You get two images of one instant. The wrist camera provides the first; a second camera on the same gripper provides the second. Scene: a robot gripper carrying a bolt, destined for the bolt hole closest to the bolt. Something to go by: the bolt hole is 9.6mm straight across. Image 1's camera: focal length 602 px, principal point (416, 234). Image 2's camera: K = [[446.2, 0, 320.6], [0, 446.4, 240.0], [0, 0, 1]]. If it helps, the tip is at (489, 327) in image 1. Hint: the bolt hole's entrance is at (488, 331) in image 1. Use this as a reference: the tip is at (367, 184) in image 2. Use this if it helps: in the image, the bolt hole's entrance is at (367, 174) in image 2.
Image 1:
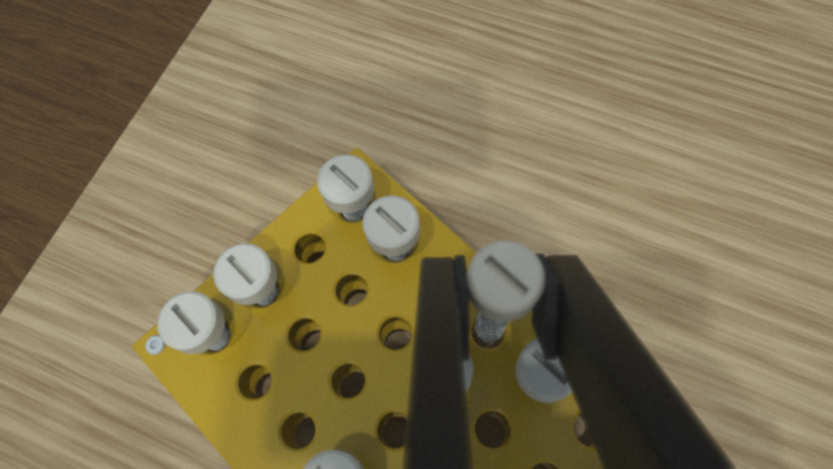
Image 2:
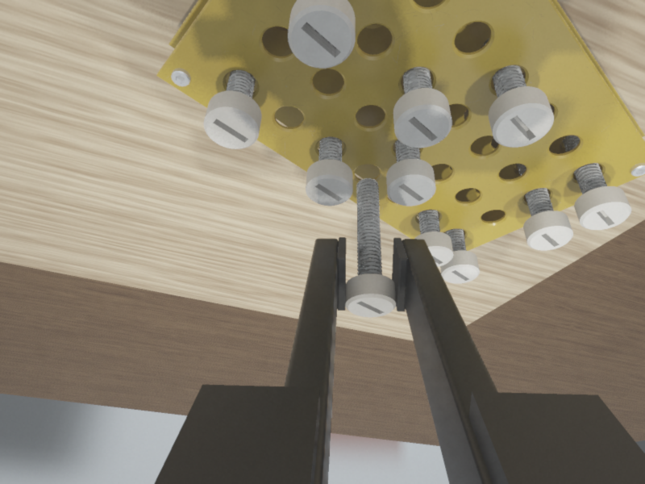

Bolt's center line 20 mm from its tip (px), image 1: (495, 310)
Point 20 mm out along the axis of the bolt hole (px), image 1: (493, 314)
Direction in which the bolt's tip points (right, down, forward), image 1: [0.04, 0.36, 0.93]
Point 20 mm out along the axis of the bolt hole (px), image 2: (368, 217)
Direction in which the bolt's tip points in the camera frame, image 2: [0.04, -0.83, 0.56]
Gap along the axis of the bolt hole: 5.3 mm
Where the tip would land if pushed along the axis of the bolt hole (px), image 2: (367, 174)
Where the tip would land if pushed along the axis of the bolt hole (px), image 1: (488, 332)

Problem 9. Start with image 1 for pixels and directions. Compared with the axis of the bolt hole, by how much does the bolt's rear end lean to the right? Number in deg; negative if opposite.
0

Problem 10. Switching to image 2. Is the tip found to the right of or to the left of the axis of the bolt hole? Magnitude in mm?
0.0 mm
